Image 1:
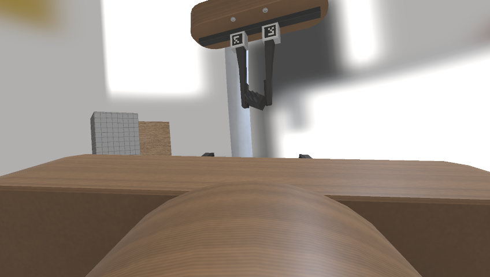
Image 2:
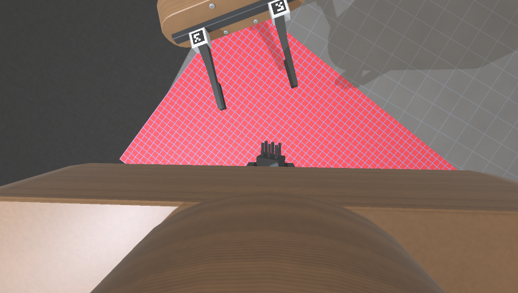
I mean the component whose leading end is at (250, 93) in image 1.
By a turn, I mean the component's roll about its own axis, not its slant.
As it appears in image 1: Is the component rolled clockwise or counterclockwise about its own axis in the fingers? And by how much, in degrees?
Clockwise, 26.5°

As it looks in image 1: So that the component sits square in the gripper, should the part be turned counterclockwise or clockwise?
Counterclockwise

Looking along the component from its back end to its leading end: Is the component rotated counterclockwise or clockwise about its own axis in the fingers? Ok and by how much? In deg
Counterclockwise, 26.5°

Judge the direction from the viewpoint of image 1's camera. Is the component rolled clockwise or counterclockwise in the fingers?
Clockwise
